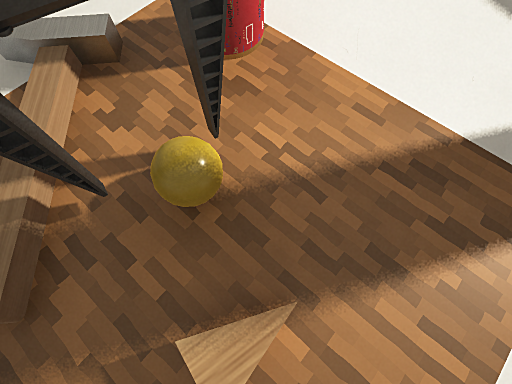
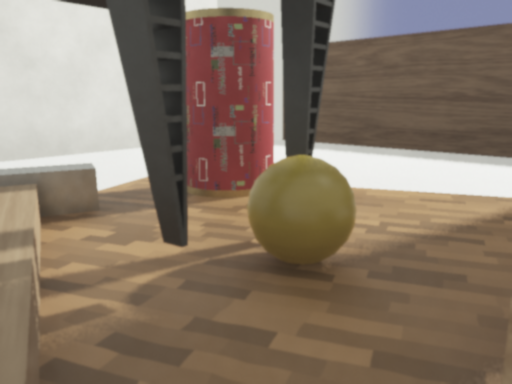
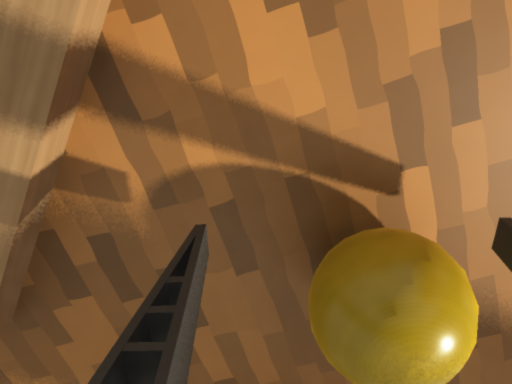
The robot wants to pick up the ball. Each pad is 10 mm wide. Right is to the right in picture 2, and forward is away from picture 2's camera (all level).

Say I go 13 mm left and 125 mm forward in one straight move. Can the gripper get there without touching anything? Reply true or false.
false
